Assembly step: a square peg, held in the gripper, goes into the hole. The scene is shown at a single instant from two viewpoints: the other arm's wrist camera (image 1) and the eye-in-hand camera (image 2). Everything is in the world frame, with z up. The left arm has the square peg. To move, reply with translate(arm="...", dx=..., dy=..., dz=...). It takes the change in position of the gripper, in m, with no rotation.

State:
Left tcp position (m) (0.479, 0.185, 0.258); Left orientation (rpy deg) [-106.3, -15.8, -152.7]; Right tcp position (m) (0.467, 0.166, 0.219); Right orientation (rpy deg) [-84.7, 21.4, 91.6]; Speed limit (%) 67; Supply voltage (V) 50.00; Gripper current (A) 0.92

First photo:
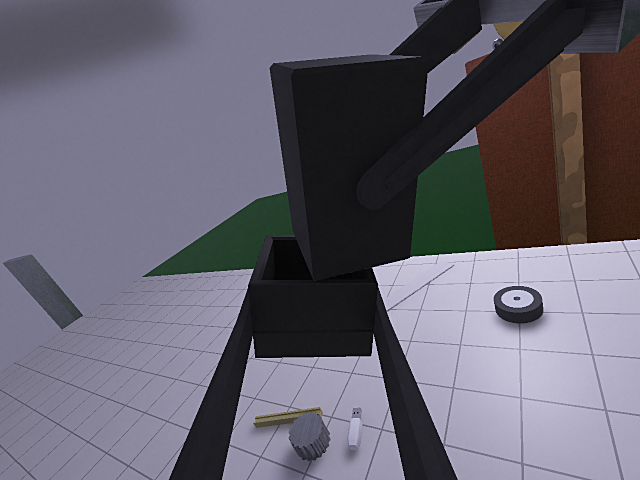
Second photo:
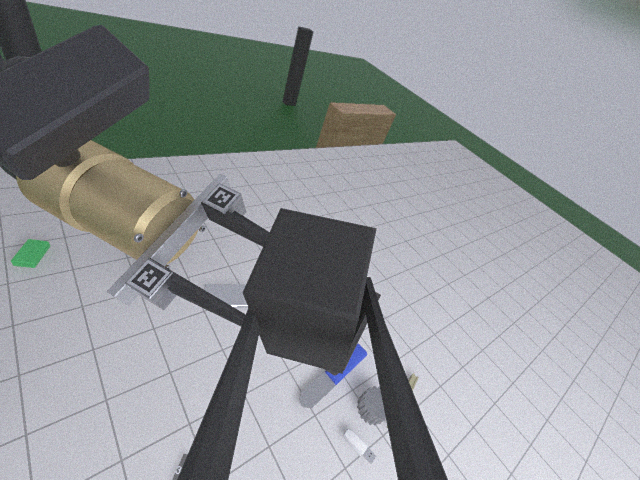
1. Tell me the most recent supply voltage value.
50.00 V
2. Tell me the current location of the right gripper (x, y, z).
(0.467, 0.166, 0.219)
